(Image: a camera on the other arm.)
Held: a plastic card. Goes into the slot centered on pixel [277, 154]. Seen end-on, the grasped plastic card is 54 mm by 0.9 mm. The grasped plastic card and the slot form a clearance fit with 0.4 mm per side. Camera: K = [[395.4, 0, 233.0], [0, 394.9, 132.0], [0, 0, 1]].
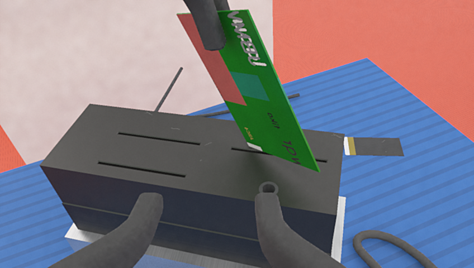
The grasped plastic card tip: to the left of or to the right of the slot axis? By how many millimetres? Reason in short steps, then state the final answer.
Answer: Bottom at [281, 157], slot at [277, 154]
Gap along the axis ≈ 9.1 mm
Pushed straight in, it lands at [281, 169]
Its miss has a component of 3.7 px right
Scale that way ≈ 1.81 px/mm
Offset = 3.7 / 1.81 = 2.0 mm
Answer: 2.0 mm right
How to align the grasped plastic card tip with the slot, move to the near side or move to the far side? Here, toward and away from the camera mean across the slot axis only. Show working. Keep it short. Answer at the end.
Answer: Bottom at [281, 157], slot at [277, 154]
Gap along the axis ≈ 9.1 mm
Pushed straight in, it lands at [281, 169]
Its miss has a component of 14.7 px to the near side
Scale that way ≈ 1.33 px/mm
Offset = 14.7 / 1.33 = 11.1 mm
Answer: Far side
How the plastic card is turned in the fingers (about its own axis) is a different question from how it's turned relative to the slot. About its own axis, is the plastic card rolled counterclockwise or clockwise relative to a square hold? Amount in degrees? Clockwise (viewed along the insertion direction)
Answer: 32° clockwise
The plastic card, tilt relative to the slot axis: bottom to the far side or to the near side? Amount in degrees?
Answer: 6° to the near side
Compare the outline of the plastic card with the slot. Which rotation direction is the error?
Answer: Clockwise
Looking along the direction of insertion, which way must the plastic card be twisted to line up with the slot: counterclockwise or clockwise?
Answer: counterclockwise
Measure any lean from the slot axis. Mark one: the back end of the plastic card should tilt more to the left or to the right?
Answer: right
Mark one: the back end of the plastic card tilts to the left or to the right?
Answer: left
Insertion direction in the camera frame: [0.08, 0.73, 0.68]
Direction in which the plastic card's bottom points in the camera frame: [0.42, 0.74, 0.52]
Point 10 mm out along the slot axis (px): [277, 141]
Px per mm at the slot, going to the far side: 1.3
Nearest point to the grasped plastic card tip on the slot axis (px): [277, 143]
